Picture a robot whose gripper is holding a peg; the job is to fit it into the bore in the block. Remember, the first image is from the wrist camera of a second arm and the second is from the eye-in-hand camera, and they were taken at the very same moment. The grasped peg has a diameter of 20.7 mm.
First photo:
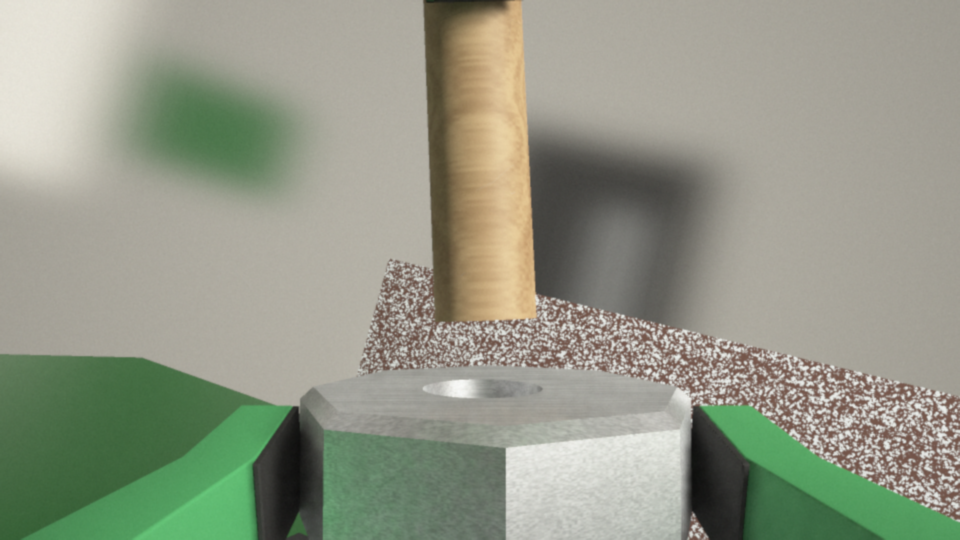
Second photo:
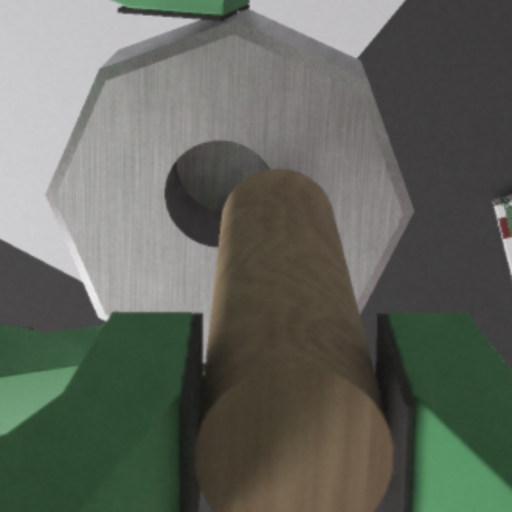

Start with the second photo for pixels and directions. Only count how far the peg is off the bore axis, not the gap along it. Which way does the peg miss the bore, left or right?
right
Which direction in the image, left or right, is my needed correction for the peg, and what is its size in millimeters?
Left, 11 mm
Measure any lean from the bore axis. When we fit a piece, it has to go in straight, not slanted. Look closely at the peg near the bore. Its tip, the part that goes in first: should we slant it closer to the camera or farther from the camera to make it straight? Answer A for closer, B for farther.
A
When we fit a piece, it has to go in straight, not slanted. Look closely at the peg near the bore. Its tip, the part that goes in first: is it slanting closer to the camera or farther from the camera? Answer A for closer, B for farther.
B
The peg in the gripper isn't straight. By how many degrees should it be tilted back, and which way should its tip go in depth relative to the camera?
2°, tip toward the camera
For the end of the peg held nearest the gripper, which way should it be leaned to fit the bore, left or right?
left
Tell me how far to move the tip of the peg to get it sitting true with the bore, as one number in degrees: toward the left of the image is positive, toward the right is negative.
-2°
